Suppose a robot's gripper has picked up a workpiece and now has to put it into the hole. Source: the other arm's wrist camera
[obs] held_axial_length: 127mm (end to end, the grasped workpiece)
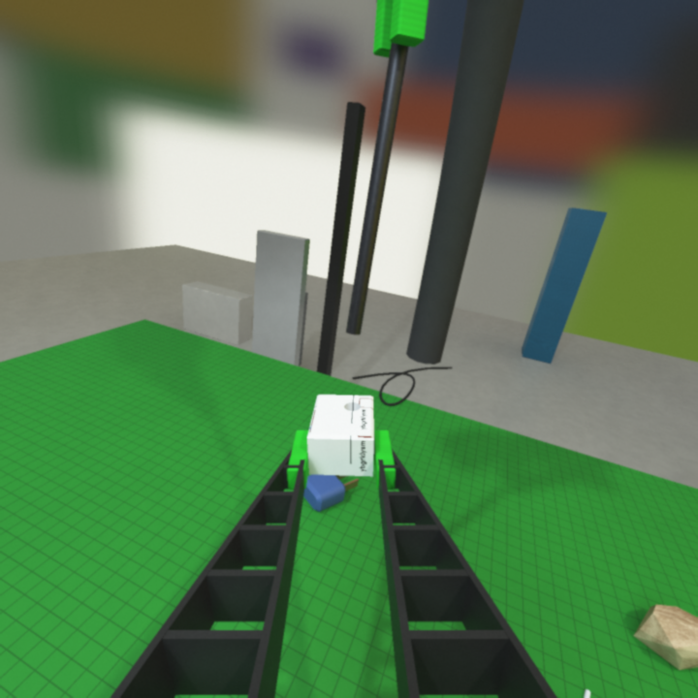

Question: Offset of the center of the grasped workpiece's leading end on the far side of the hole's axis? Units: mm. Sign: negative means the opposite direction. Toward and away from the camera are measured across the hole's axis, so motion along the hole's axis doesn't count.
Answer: -0.5
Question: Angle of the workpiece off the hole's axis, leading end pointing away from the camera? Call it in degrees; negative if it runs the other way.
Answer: -8
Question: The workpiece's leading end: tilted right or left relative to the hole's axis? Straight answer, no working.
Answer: Left
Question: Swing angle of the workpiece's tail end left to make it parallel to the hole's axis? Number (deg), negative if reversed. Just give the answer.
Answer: 9
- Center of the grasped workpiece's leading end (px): (353, 332)
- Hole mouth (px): (352, 406)
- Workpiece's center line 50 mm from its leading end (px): (374, 202)
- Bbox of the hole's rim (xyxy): [343, 402, 360, 411]
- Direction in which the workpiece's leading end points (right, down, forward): [-0.15, 0.95, 0.27]
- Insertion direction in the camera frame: [0.00, 0.92, 0.40]
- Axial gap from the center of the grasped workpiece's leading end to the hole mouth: 35.1 mm
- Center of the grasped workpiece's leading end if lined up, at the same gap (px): (352, 332)
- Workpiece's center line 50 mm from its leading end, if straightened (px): (353, 200)
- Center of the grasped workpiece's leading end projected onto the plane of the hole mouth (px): (353, 407)
